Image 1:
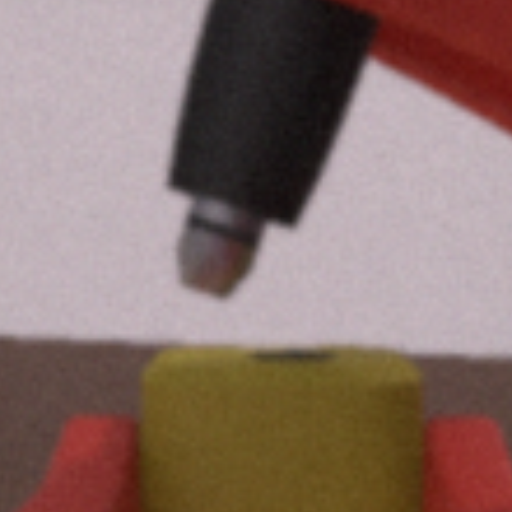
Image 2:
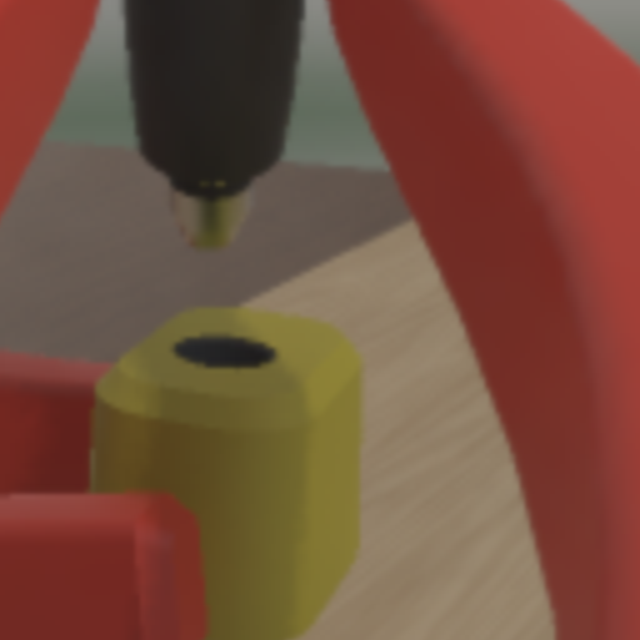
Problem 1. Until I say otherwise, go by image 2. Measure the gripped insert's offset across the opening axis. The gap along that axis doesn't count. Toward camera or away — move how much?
10.1 mm toward the camera.

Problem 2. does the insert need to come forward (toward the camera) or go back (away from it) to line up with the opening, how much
forward, 10.1 mm

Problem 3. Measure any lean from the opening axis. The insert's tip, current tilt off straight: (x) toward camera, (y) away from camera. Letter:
y

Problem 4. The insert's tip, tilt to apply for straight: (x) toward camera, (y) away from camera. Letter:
x

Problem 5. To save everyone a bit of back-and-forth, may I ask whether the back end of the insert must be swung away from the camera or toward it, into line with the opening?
Away

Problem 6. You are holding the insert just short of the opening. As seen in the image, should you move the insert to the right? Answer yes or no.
Yes

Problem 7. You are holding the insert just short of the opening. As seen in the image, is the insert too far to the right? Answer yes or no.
No
